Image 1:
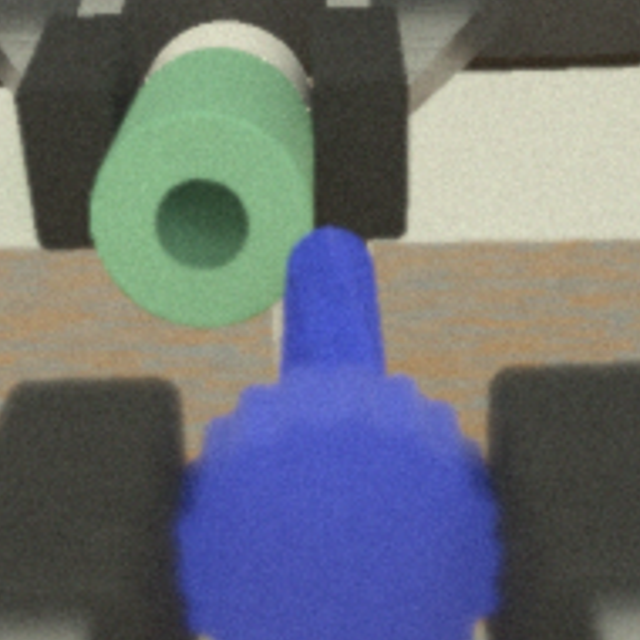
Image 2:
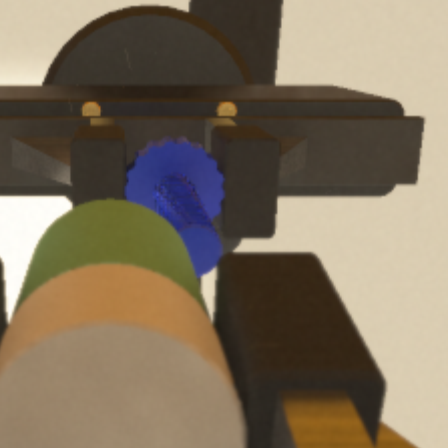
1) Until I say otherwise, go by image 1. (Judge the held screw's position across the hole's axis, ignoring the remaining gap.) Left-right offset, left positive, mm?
-12 mm

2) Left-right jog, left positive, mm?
12 mm
